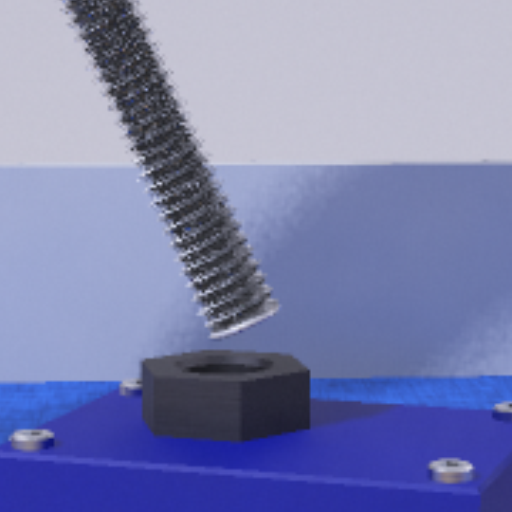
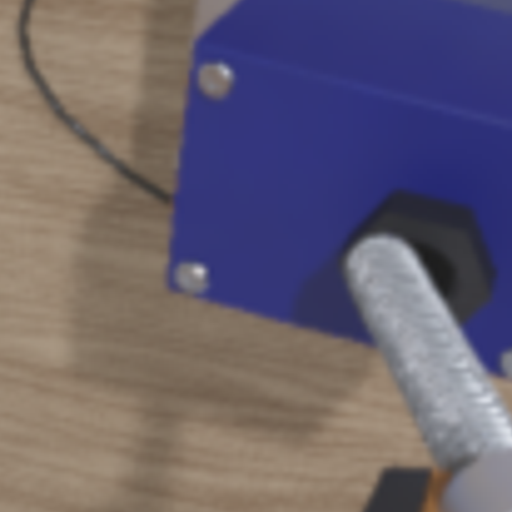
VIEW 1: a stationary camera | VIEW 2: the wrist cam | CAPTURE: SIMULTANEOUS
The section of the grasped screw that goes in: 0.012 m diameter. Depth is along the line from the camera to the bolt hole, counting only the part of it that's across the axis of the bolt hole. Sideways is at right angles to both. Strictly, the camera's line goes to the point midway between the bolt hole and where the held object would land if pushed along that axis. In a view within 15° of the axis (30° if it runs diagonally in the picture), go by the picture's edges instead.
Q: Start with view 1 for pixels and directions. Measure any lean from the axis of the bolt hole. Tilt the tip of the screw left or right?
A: Left
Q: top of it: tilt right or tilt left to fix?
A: right
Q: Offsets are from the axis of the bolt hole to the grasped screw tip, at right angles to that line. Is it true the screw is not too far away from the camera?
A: Yes
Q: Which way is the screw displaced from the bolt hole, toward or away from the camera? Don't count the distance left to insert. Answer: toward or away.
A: toward
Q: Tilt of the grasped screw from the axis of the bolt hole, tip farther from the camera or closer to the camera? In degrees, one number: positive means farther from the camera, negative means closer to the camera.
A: -1.7
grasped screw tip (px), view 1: (246, 324)
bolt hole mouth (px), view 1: (224, 364)
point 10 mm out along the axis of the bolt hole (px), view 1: (223, 300)
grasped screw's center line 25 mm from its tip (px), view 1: (176, 171)
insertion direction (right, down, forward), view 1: [0.00, 0.97, 0.23]
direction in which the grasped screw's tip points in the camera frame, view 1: [0.41, 0.89, 0.19]
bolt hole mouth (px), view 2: (413, 280)
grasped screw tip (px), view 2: (379, 266)
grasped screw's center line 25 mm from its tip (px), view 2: (419, 342)
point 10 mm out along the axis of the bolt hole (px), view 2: (404, 309)
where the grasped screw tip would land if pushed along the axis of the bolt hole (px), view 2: (387, 246)
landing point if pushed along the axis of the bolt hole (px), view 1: (246, 373)
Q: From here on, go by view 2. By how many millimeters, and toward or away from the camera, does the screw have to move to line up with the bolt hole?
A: 4.7 mm away from the camera.
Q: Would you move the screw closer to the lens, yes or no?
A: No
